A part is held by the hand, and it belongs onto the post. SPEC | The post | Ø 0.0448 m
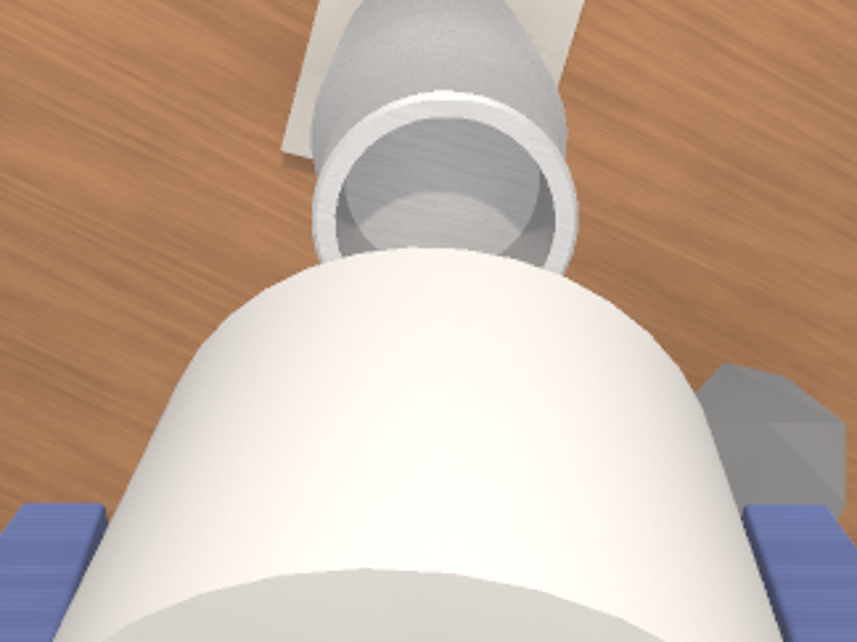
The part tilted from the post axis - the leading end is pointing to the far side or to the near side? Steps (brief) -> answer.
Leading end at (434,491)
10 mm back along its center line: (428,596)
If it were straight, that would be at (437,585)
The difference has a component of 11.3 px to the far side
At about 11.07 px/mm, that's 11.3 / 11.07 = 1.0 mm
Its back end leans asin(1.0 / 10) = 6° that way, so its leading end points to the near side
Answer: near side

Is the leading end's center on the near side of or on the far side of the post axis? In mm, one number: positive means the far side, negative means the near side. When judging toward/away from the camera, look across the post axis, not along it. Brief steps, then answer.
Leading end at (434,491), post at (445,223)
Gap along the axis ≈ 64.5 mm
Pushed straight on, it lands at (427,203)
Its miss has a component of 20.2 px to the near side
Scale that way ≈ 5.69 px/mm
Offset = 20.2 / 5.69 = 3.6 mm
Answer: -3.6

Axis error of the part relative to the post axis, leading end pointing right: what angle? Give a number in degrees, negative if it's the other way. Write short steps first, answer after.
Leading end at (434,491)
10 mm back along its center line: (428,596)
If it were straight, that would be at (437,585)
The difference has a component of 9.5 px left
At about 12.65 px/mm, that's 9.5 / 12.65 = 0.8 mm
Its back end leans asin(0.8 / 10) = 5° that way, so its leading end points right
Answer: 5
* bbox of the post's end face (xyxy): [317, 99, 573, 340]
